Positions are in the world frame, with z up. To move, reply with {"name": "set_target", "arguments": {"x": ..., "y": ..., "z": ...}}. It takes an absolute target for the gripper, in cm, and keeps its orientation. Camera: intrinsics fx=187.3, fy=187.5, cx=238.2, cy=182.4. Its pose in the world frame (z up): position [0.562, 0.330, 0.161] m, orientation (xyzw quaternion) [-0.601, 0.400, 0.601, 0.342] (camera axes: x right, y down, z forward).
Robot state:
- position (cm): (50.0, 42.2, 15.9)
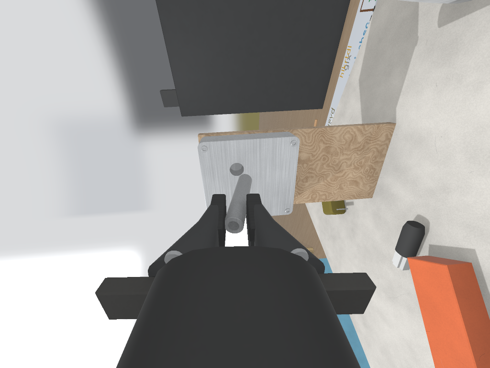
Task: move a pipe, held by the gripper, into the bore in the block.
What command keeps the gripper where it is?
{"name": "set_target", "arguments": {"x": 50.0, "y": 42.2, "z": 15.9}}
